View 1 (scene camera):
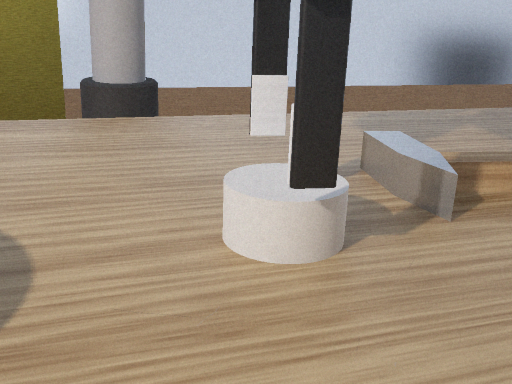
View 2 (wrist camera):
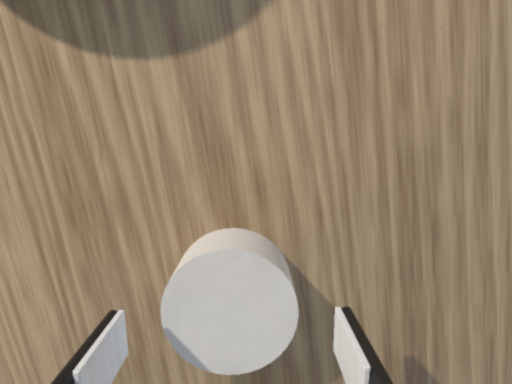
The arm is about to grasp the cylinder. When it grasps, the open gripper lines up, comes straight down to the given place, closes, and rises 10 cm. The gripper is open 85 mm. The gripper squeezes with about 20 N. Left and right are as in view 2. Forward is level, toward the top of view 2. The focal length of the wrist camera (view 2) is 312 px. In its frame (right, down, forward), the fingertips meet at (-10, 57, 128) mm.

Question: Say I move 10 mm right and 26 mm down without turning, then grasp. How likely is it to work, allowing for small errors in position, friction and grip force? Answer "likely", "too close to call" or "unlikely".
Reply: too close to call

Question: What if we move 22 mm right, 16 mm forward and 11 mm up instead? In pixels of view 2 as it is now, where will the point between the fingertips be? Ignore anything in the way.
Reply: (288, 308)

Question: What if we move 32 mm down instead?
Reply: (234, 291)

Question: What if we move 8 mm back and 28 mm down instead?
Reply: (234, 310)
